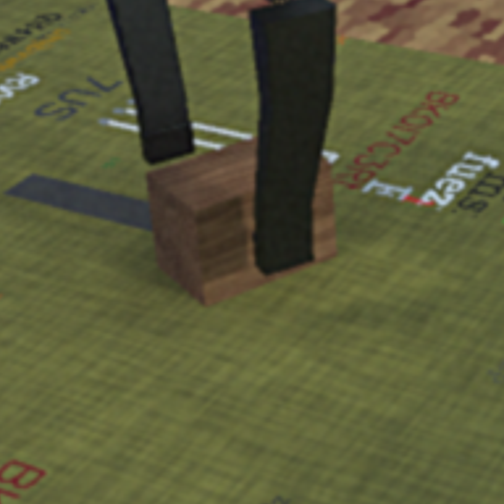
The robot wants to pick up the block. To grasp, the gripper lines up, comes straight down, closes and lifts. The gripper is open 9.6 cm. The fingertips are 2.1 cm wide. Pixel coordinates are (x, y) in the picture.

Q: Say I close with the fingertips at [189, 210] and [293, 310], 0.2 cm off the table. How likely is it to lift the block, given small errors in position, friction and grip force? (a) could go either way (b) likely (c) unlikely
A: b
